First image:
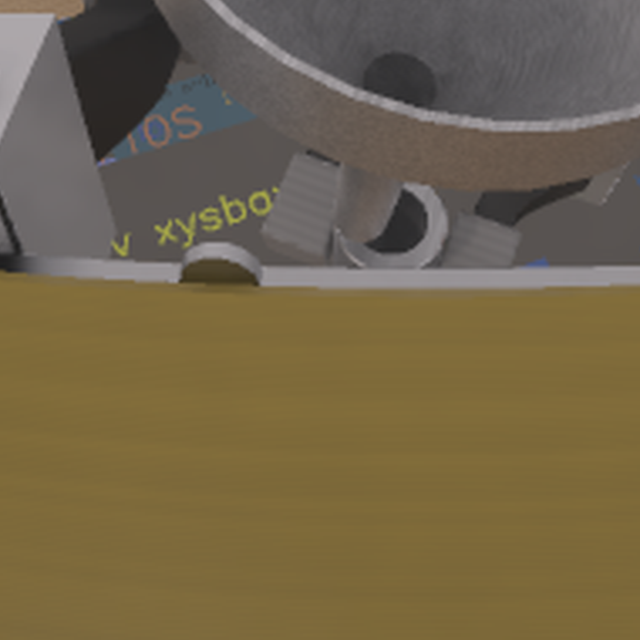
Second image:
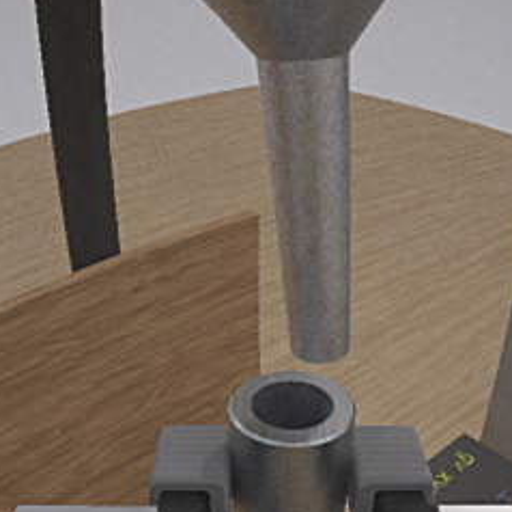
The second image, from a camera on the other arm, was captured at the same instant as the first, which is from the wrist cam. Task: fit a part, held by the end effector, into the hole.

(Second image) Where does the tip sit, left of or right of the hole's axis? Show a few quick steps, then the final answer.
Tip at [320, 346], hole at [292, 404]
Gap along the axis ≈ 7.0 mm
Pushed straight in, it lands at [317, 387]
Its miss has a component of 24.8 px right
Scale that way ≈ 6.97 px/mm
Offset = 24.8 / 6.97 = 3.6 mm
Answer: right
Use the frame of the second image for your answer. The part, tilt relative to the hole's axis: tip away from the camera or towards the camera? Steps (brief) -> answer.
If it were straight, the part would be seen about 59° from end-on
It's seen about 57° from end-on
Its tail end leans 59 - 57 = 2° towards the camera, so its tip points away from the camera
Answer: away
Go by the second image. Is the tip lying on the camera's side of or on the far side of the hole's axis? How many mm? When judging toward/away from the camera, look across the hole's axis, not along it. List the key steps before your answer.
The second image: tip at [320, 346], hole at [292, 404]
The first image: tip at [359, 216], hole at [390, 220]
Let g be the gap along the axis, d the offset away from the second image's camera, and s the offset to the right in the second image
s ≈ 3.6 mm
In the second image it looks 8.2 mm out along the axis: 0.81 g + 0.59 d - 0.01 s = 8.2
In the first image it looks 0.0 mm out along the axis: 0.39 g - 0.88 d + 0.28 s = 0.0
Solving: g = 7.1 mm, d = 4.3 mm
Answer: far side, 4.3 mm
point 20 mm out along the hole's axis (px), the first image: [397, 165]
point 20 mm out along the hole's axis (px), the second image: [296, 274]
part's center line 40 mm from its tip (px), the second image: [302, 56]
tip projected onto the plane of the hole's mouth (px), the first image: [358, 233]
